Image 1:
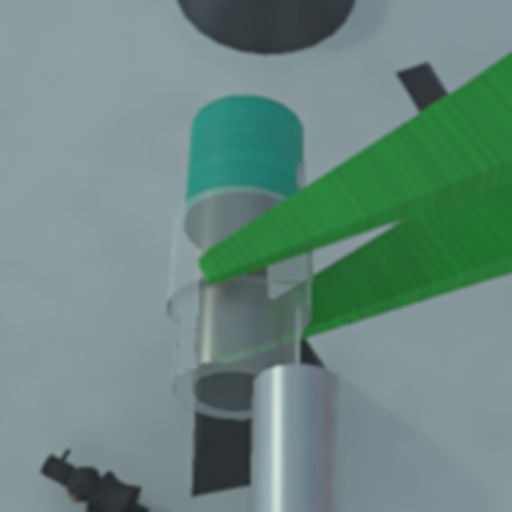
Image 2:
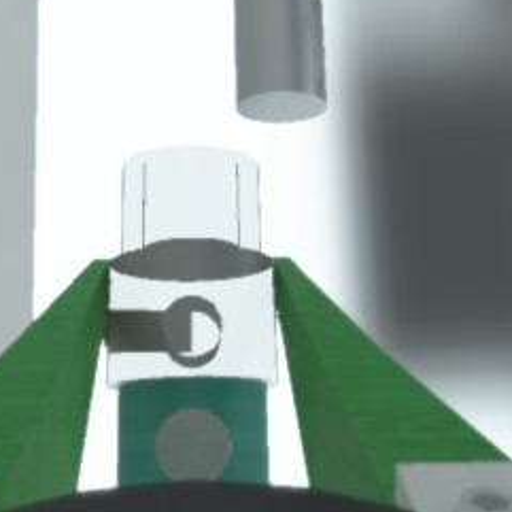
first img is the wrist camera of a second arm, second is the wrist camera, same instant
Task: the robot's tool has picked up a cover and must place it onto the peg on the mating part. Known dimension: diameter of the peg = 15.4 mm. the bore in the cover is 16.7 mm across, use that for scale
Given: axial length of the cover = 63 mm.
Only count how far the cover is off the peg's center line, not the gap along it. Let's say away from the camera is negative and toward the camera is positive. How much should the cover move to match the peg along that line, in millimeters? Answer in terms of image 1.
+15.5 mm
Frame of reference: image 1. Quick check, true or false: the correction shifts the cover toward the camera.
True
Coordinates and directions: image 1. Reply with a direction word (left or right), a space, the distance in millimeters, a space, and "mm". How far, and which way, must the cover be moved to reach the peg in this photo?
right 11.3 mm
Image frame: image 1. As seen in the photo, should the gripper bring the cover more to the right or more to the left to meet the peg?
It should bring it more to the right.
